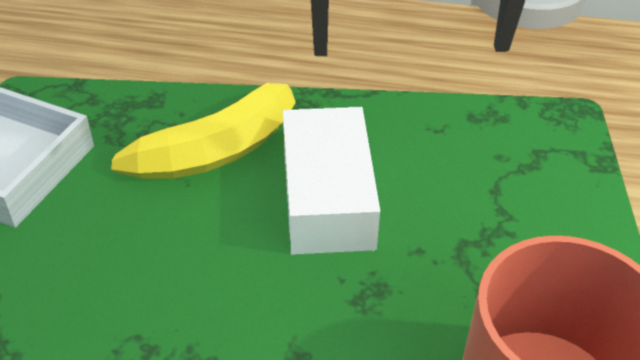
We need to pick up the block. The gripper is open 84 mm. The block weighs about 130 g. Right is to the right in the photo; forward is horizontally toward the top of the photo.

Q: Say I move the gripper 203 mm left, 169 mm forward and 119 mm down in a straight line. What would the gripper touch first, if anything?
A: Nothing
